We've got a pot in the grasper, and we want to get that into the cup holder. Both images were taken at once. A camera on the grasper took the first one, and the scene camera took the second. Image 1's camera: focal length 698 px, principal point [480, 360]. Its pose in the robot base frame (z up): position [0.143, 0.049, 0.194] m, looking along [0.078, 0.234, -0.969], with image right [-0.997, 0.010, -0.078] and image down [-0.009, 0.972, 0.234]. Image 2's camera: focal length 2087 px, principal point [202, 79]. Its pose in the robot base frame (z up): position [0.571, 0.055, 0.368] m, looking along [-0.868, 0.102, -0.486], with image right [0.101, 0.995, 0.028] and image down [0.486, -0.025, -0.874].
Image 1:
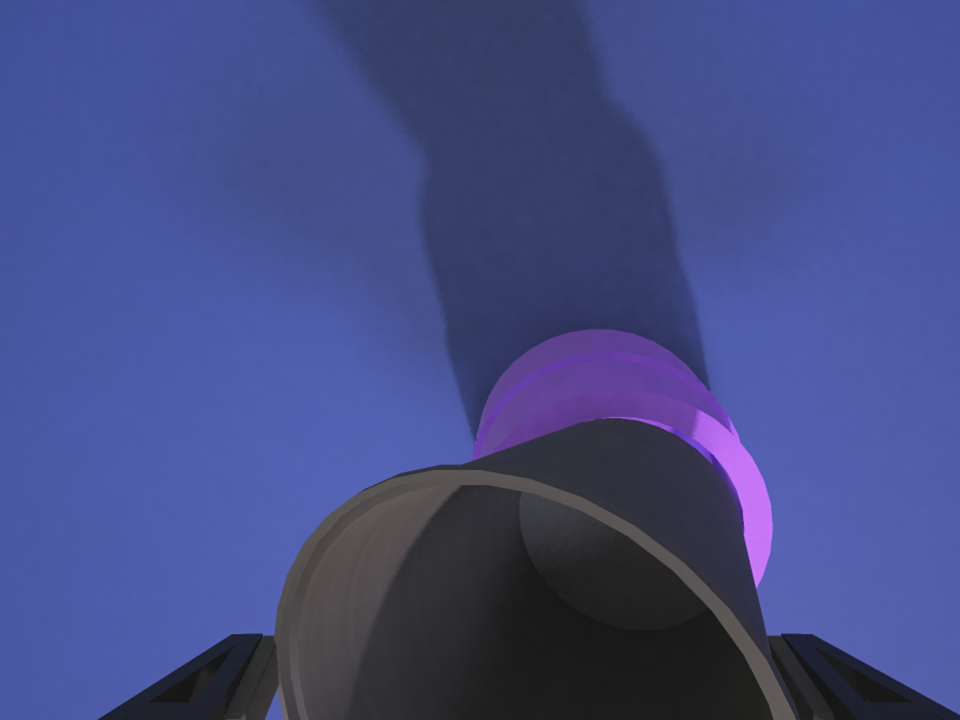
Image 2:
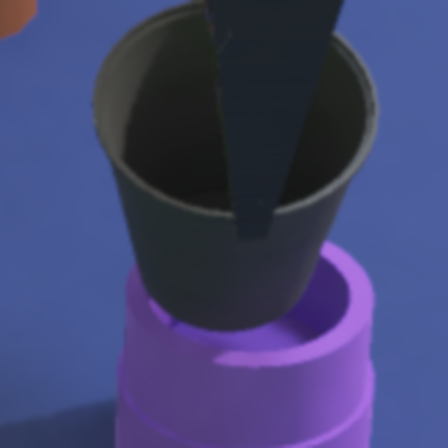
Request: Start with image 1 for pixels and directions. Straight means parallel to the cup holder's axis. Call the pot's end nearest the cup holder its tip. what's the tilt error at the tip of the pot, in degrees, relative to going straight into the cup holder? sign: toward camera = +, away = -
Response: -6.7°

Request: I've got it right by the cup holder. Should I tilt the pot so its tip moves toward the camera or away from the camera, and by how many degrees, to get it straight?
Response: Tip toward the camera, 6.7°

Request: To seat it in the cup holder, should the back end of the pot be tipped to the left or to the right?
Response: right

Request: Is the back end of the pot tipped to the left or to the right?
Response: left

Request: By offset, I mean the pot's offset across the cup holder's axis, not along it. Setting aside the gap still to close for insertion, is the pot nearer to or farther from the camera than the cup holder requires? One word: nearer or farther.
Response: nearer
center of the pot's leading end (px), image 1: [622, 527]
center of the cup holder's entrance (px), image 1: [617, 534]
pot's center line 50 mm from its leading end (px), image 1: [536, 676]
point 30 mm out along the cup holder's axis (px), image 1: [636, 616]
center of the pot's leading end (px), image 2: [224, 259]
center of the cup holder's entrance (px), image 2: [249, 291]
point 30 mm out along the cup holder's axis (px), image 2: [253, 193]
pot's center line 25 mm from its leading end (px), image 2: [228, 200]
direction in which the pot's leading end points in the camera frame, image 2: [-0.03, 0.65, 0.75]
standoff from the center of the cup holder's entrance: 0.0104 m
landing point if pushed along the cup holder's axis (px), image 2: [222, 293]
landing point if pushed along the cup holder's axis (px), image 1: [616, 504]

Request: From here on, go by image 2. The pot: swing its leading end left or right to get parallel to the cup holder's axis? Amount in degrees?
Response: right, 1.3°

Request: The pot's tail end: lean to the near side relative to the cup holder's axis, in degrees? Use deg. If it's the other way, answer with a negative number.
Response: +19.9

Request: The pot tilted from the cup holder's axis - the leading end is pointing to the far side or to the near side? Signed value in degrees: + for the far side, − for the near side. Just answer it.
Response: +19.9

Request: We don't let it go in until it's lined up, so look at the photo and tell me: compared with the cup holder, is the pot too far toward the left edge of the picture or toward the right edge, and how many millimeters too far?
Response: Toward the left edge, 6.9 mm

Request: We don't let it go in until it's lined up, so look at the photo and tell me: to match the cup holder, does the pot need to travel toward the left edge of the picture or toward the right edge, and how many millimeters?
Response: Toward the right edge, 6.9 mm
